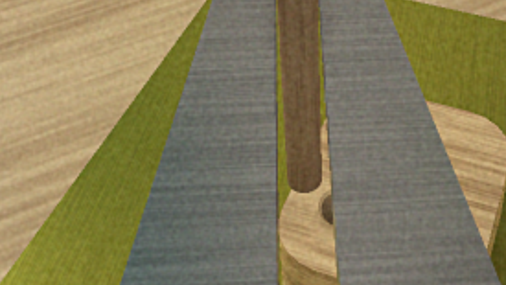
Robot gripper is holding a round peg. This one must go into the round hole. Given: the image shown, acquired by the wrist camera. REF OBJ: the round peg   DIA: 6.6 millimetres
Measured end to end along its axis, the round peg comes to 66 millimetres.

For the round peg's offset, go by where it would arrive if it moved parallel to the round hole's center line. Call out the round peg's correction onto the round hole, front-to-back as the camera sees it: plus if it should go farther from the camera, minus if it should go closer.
-2 mm

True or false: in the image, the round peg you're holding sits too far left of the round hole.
True

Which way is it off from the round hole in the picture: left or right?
Left

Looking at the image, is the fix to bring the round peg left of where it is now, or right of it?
The fix is to bring it right.
